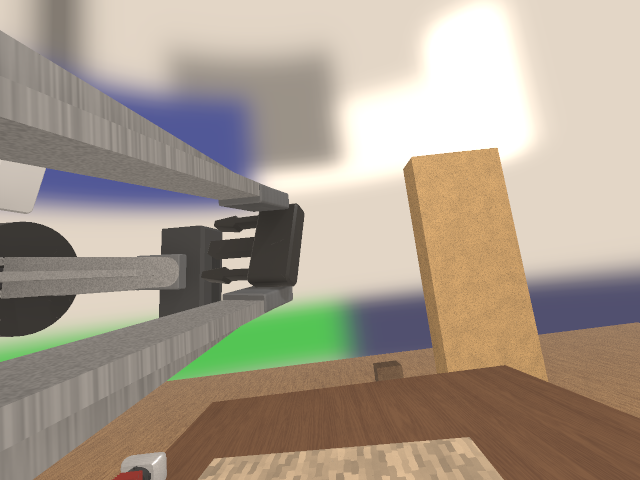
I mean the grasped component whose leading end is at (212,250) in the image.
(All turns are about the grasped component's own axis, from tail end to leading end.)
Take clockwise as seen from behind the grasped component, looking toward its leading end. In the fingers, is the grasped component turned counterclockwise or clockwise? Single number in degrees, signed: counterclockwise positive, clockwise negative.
-25
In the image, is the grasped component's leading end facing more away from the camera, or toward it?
away
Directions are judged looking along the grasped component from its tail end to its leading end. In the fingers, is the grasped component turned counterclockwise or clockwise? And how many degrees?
clockwise, 25 degrees
